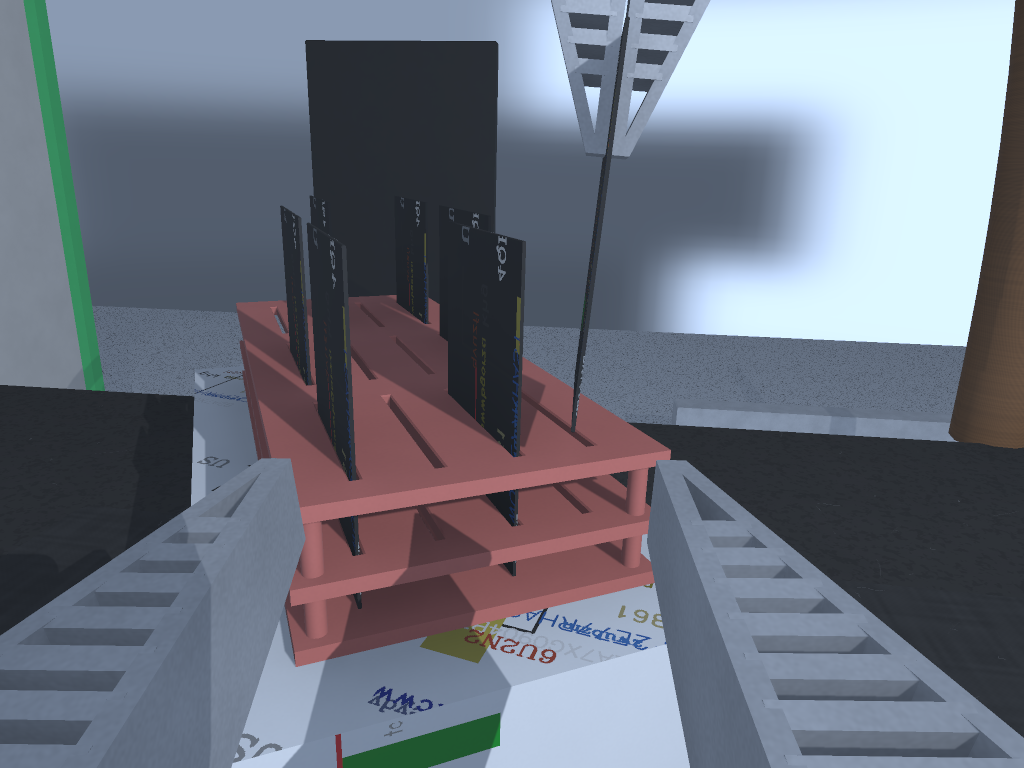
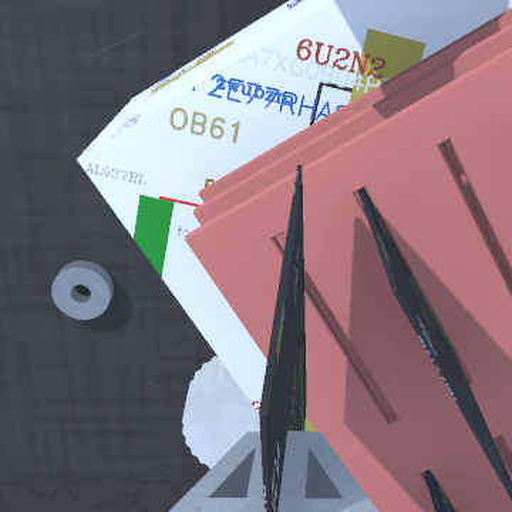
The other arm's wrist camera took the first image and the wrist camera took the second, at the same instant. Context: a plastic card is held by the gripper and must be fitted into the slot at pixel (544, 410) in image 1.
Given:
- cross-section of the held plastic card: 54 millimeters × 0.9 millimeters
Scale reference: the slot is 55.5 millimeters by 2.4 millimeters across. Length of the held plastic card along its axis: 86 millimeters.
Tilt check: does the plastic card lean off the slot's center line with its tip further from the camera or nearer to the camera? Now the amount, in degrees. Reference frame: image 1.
2° nearer
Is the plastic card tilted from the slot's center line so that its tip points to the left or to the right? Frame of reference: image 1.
left
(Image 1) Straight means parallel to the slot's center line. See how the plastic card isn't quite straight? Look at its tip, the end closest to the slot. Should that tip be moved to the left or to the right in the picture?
Right
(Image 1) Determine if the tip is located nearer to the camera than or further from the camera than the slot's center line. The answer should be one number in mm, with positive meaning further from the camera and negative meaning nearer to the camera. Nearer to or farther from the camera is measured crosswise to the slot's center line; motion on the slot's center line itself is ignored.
-15.6
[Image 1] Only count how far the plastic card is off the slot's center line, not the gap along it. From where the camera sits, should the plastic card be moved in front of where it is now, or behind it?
behind
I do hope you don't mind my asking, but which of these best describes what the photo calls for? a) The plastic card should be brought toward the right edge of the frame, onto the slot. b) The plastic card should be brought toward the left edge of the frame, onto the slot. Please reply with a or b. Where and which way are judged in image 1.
b
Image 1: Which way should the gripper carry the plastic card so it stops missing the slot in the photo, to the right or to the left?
It should carry it to the left.
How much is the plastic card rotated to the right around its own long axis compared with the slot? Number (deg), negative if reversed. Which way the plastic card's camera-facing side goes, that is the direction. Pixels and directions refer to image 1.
-29
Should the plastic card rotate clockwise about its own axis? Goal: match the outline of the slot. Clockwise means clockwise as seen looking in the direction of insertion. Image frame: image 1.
no
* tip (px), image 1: (574, 398)
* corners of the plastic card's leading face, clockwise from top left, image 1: (574, 374), (577, 374), (574, 430), (570, 430)
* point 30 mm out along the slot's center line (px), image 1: (548, 308)
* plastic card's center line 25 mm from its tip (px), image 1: (587, 305)
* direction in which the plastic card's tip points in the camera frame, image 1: [-0.10, 0.96, 0.27]
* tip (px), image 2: (302, 290)
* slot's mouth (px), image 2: (339, 335)
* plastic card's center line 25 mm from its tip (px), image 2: (297, 348)
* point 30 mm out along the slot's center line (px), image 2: (351, 403)
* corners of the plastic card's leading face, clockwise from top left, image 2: (297, 171), (302, 171), (306, 393), (302, 393)
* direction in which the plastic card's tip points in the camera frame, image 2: [0.02, -0.48, 0.88]
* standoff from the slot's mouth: 9.3 mm
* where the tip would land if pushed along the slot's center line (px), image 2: (301, 274)
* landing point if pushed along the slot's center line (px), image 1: (573, 431)
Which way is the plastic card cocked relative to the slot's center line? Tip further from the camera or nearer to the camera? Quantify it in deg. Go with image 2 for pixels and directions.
1° nearer
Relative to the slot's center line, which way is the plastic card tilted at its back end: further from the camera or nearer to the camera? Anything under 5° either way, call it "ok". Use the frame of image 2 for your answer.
ok
